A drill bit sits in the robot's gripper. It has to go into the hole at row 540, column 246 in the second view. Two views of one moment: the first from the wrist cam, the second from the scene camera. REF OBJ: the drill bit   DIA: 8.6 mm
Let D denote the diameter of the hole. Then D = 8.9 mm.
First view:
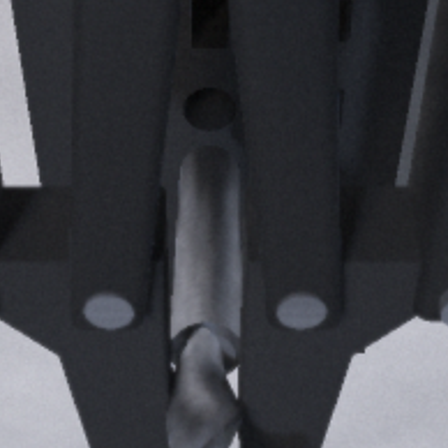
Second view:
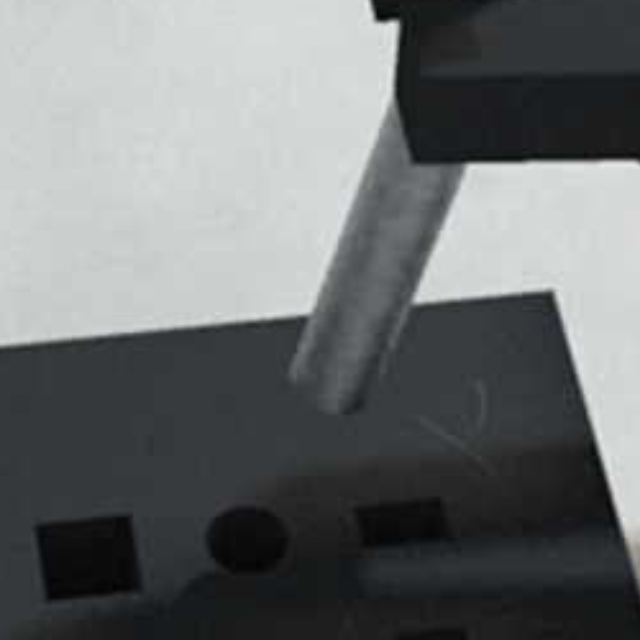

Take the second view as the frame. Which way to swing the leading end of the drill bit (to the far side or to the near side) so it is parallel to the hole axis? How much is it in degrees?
far side, 3°
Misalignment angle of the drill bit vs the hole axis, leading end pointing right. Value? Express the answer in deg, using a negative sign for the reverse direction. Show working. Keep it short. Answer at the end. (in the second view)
Leading end at (330, 386)
20 mm back along its center line: (386, 243)
If it were straight, that would be at (341, 246)
The difference has a component of 44.7 px right
At about 10.83 px/mm, that's 44.7 / 10.83 = 4.1 mm
Its rear end leans asin(4.1 / 20) = 12° that way, so its leading end points left
Answer: -12
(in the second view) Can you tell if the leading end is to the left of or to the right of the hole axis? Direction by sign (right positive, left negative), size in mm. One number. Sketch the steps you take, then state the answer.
Leading end at (330, 386), hole at (246, 540)
Gap along the axis ≈ 23.5 mm
Pushed straight in, it lands at (319, 531)
Its miss has a component of 71.8 px right
Scale that way ≈ 9.52 px/mm
Offset = 71.8 / 9.52 = 7.5 mm
Answer: 7.5
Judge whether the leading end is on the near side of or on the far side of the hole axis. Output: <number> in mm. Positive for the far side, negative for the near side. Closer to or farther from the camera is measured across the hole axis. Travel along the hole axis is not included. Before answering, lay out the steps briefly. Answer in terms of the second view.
The second view: leading end at (330, 386), hole at (246, 540)
The first view: leading end at (209, 169), hole at (209, 109)
Let g be the gap along the axis, d the offset away from the second view's camera, and s the offset to the right in the second view
s ≈ 7.5 mm
In the second view it looks 15.4 mm out along the axis: 0.6 g + 0.8 d - 0.02 s = 15.4
In the first view it looks 8.5 mm out along the axis: 0.62 g - 0.17 d - 0.77 s = 8.5
Solving: g = 23.5 mm, d = 1.8 mm
Answer: 1.8
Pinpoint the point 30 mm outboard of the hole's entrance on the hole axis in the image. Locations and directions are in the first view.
(210, 239)
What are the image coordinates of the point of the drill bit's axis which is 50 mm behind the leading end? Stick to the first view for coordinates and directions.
(205, 391)
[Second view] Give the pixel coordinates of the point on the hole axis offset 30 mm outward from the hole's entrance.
(254, 351)
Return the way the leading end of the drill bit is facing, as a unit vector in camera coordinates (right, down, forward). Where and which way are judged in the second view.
[-0.24, 0.57, 0.79]
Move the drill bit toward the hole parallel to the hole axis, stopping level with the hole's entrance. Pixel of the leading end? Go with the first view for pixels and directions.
(209, 70)
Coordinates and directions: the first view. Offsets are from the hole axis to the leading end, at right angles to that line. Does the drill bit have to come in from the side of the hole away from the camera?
No
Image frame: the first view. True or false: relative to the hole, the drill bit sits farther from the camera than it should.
False
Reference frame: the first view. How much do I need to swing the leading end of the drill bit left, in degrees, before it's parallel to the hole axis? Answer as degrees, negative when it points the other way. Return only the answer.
1
